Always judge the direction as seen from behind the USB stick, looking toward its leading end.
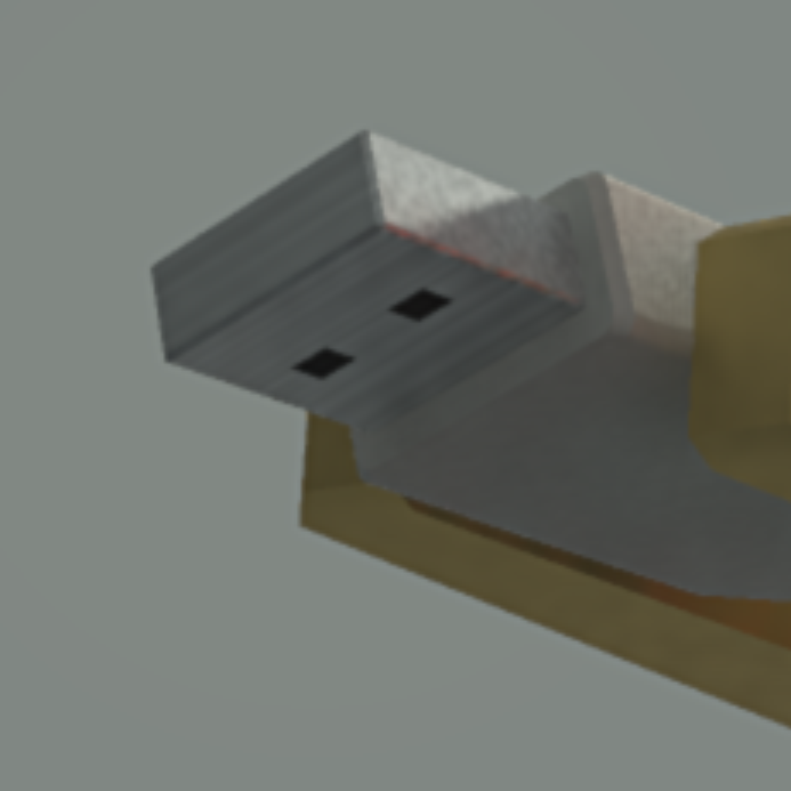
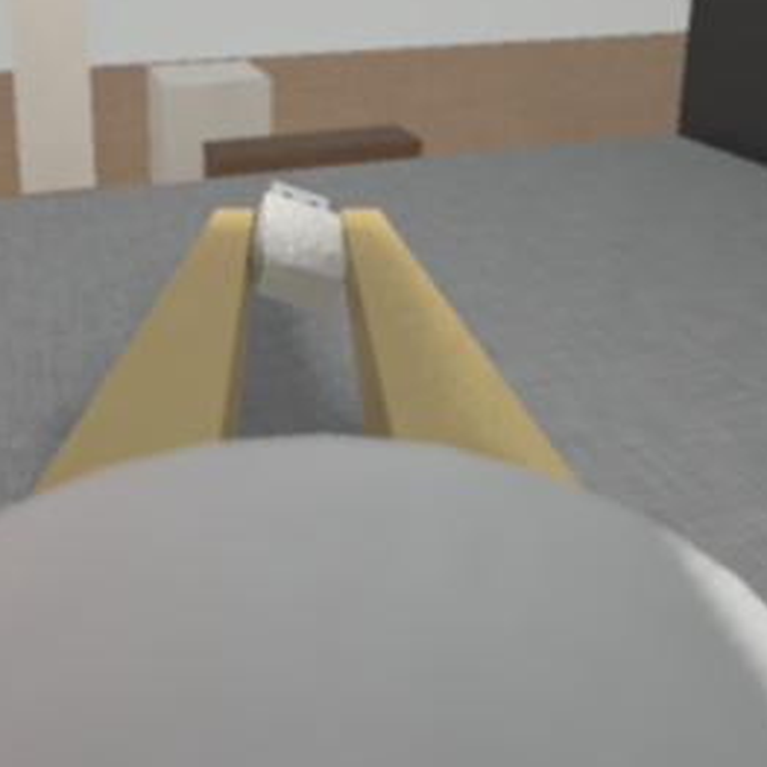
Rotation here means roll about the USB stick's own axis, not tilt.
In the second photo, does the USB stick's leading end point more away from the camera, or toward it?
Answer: away

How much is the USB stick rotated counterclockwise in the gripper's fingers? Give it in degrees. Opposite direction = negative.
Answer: -19

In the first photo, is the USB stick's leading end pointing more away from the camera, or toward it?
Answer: toward
